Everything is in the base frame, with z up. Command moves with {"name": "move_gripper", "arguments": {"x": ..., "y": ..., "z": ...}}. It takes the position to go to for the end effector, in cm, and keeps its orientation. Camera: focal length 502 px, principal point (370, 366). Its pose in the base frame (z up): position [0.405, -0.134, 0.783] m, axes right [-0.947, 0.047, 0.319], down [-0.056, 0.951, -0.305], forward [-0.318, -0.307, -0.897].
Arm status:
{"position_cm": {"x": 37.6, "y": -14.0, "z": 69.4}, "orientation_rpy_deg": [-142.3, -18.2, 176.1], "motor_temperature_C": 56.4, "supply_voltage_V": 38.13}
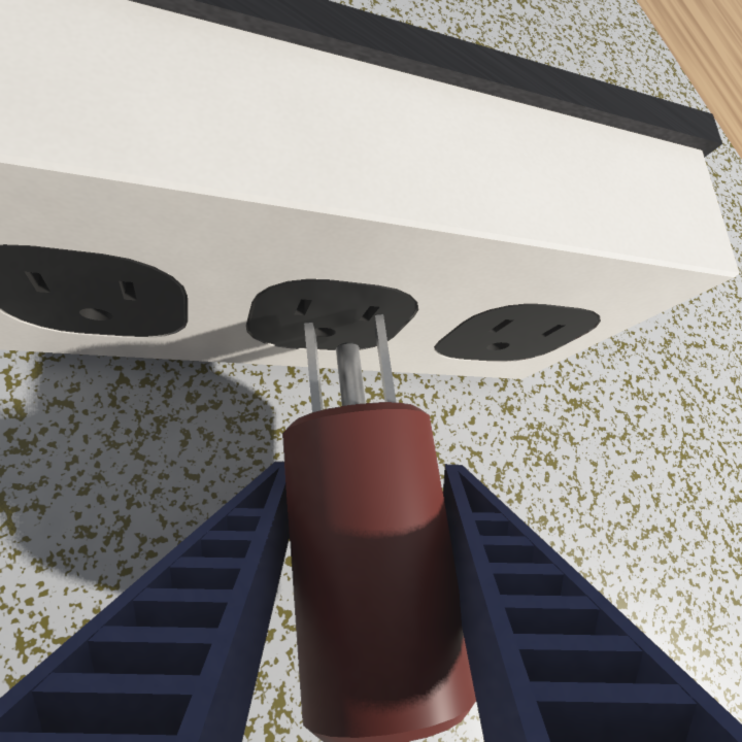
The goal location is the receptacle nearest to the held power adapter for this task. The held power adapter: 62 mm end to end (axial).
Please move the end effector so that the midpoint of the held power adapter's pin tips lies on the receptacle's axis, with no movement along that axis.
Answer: {"name": "move_gripper", "arguments": {"x": 37.9, "y": -14.0, "z": 69.4}}
